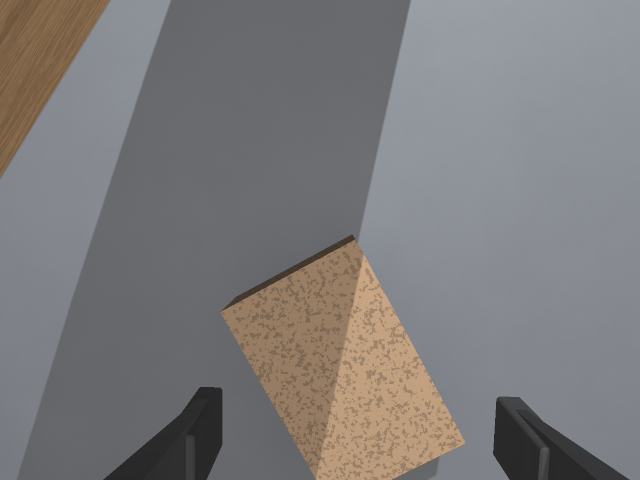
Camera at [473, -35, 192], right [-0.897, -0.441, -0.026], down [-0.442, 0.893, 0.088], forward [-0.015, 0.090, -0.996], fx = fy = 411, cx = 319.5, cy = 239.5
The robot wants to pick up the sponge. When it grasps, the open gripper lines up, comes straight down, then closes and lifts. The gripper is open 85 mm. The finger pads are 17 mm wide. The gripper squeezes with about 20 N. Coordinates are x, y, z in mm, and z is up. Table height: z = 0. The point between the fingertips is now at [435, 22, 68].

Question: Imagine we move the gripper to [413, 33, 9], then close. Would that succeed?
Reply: No.

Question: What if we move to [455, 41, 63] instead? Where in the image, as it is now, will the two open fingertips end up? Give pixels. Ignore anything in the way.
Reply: [150, 432] and [407, 441]

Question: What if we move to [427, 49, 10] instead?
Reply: [247, 409] and [432, 415]

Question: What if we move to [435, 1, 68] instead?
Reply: [251, 359] and [526, 367]

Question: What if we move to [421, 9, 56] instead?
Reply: [287, 384] and [537, 392]

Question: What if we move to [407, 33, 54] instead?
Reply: [291, 457] and [535, 466]
